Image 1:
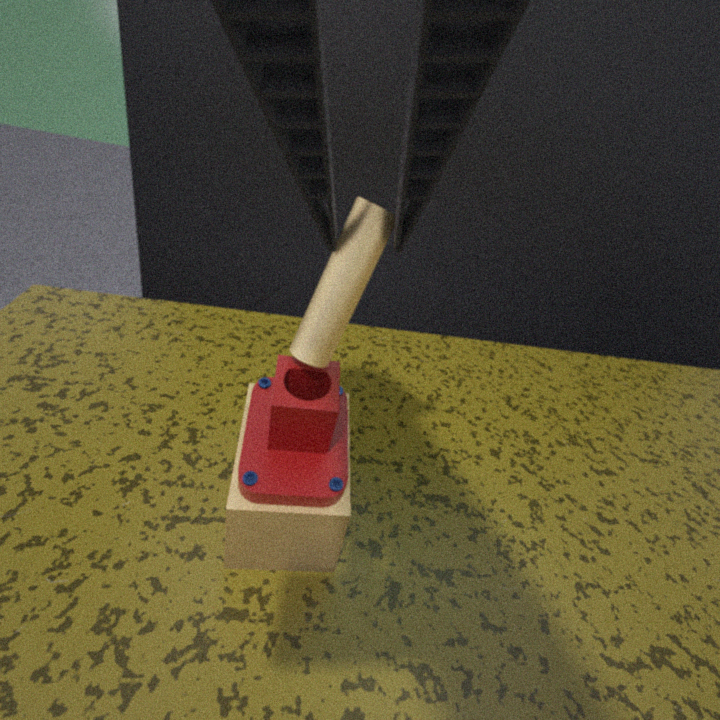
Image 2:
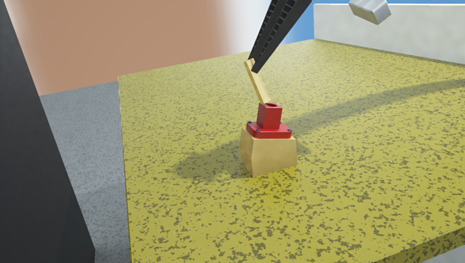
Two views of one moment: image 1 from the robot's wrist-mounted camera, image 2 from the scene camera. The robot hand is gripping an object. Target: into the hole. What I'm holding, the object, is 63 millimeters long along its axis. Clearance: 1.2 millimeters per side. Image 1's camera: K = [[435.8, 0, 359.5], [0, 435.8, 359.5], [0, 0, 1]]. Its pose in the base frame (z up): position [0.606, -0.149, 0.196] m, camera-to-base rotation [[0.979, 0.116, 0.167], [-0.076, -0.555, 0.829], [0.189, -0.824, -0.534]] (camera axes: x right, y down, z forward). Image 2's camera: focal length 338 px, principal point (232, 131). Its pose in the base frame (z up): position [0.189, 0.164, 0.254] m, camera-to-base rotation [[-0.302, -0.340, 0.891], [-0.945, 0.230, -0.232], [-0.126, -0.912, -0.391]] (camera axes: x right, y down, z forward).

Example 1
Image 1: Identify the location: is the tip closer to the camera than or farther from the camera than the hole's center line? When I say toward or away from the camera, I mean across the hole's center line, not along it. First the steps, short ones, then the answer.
Image 1: tip at (308, 356), hole at (307, 381)
Image 2: tip at (265, 102), hole at (270, 105)
Let g be the gap along the axis, d the offset away from image 1's camera, and s the offset to the right in image 1
s ≈ -1.3 mm
In image 1 it looks 9.8 mm out along the axis: 0.64 g + 0.77 d = 9.8
In image 2 it looks 2.9 mm out along the axis: 0.97 g - 0.08 d + 0.22 s = 2.9
Solving: g = 4.1 mm, d = 9.4 mm
Final answer: farther
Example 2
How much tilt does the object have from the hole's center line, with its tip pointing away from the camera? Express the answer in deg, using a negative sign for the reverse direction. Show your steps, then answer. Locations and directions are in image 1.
If it were straight, the object would be seen about 43° from end-on
It's seen about 71° from end-on
Its rear end leans 71 - 43 = 28° farther from the camera, so its tip points closer to the camera
Final answer: -28
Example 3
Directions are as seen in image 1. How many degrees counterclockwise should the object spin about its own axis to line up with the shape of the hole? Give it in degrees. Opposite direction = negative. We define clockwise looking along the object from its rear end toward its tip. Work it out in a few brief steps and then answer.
Across its tip, its midline runs from (289, 349) to (327, 363)
Matched to the hole, that would run from (289, 349) to (327, 363)
So it's rolled about 0°
Final answer: 0
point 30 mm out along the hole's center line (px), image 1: (317, 327)
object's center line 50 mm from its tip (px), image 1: (362, 241)
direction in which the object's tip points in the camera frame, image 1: [-0.43, 0.86, 0.28]
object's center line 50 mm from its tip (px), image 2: (251, 69)
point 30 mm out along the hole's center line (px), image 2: (273, 84)
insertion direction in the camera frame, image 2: [-0.11, 0.94, 0.32]
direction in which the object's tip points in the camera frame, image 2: [0.40, 0.90, 0.17]
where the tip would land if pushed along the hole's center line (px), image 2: (264, 104)
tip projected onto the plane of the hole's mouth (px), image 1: (307, 363)
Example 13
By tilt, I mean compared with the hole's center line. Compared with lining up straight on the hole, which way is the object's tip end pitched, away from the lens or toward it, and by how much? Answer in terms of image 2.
Toward the lens, 4°
